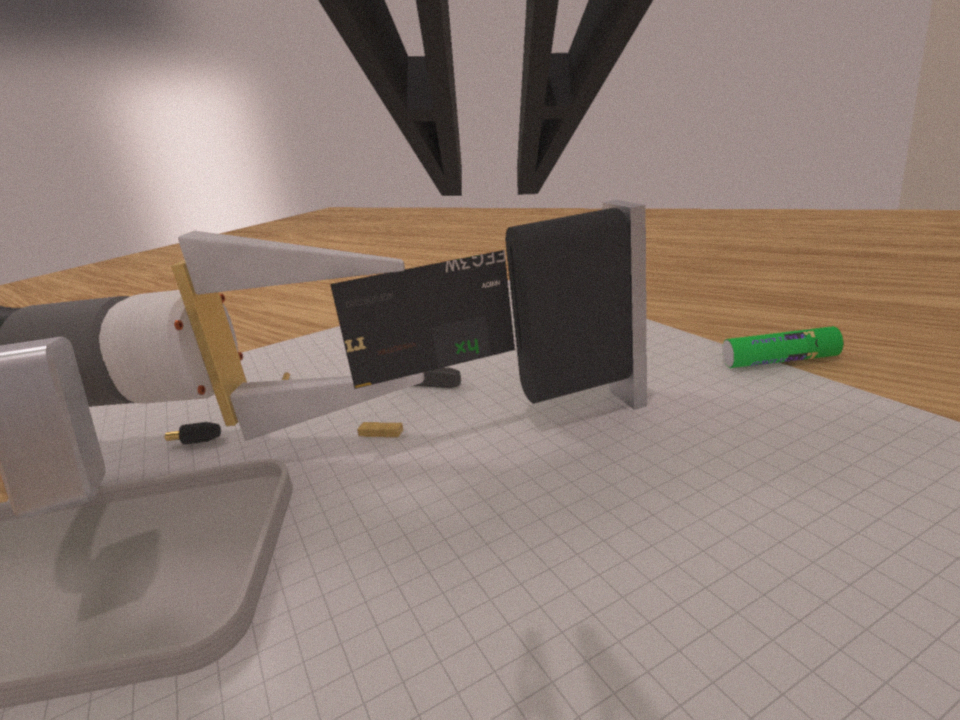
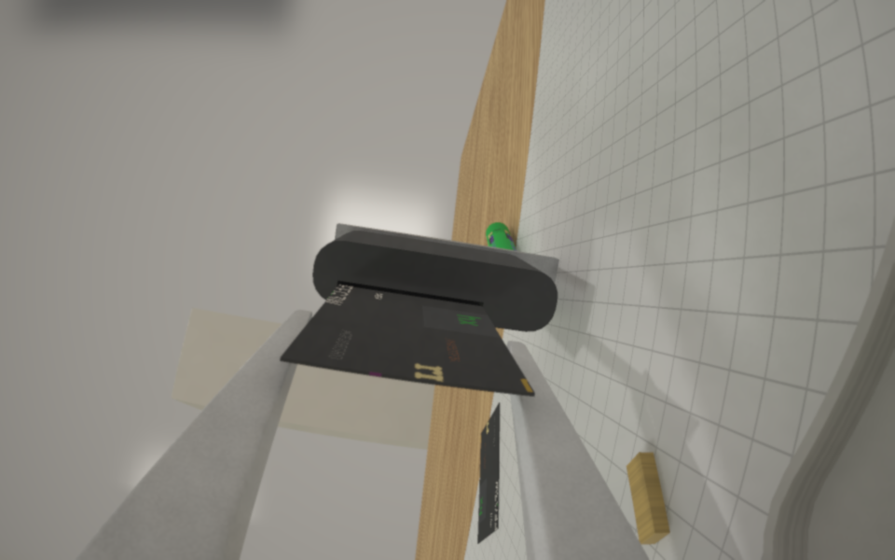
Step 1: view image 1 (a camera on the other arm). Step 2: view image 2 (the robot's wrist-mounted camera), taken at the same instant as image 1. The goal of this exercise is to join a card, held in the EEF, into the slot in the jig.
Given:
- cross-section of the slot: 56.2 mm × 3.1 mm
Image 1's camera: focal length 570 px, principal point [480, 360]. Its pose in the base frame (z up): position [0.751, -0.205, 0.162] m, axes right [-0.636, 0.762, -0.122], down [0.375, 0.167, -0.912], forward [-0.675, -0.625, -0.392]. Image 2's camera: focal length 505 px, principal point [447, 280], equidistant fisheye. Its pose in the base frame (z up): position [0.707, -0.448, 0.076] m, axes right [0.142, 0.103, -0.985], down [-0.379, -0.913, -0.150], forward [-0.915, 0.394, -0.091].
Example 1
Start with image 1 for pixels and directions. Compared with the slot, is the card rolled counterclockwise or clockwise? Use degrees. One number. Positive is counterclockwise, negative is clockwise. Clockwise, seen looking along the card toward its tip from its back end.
0.0
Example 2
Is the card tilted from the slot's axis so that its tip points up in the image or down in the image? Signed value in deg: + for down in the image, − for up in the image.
0.0
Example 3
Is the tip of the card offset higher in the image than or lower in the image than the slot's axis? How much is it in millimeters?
Lower, 0.1 mm
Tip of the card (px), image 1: [510, 301]
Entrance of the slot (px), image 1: [516, 300]
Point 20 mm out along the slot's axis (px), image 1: [479, 308]
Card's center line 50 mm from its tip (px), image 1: [415, 322]
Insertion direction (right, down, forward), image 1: [0.94, -0.23, 0.24]
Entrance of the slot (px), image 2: [410, 295]
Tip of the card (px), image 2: [410, 297]
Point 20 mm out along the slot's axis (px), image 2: [409, 306]
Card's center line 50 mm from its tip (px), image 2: [409, 333]
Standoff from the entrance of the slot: 3.5 mm
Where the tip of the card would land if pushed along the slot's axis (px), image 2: [410, 295]
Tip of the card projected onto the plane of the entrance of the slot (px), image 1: [516, 300]
